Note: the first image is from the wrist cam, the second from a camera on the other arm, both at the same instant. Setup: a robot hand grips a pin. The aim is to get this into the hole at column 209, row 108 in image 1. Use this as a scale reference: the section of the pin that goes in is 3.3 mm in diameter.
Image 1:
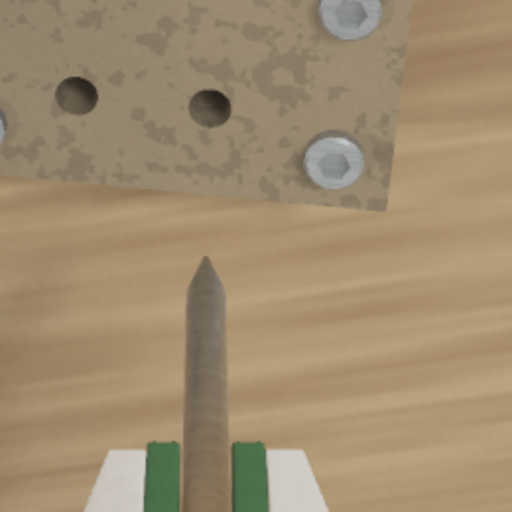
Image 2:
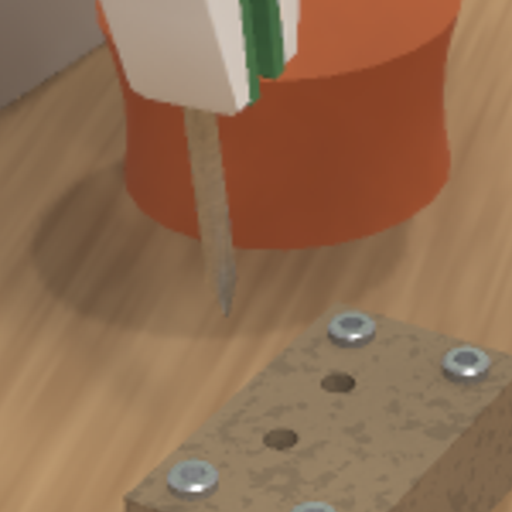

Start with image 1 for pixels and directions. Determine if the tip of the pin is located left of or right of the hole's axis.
right
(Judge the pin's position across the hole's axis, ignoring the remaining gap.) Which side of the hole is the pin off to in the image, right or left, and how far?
Right, 1.4 mm
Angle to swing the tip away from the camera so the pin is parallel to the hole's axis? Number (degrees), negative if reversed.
0
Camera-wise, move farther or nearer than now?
Nearer
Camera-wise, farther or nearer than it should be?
Farther
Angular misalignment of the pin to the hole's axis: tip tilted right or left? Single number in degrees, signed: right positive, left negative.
-4
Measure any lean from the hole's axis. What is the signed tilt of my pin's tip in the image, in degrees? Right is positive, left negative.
-4°
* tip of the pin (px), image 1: (206, 258)
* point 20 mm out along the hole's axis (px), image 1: (192, 232)
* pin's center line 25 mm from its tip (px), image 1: (206, 481)
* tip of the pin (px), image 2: (226, 316)
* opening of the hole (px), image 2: (280, 439)
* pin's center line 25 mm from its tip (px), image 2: (200, 120)
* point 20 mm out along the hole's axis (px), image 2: (272, 288)
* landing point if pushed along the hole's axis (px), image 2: (234, 430)
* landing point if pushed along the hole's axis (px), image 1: (217, 160)
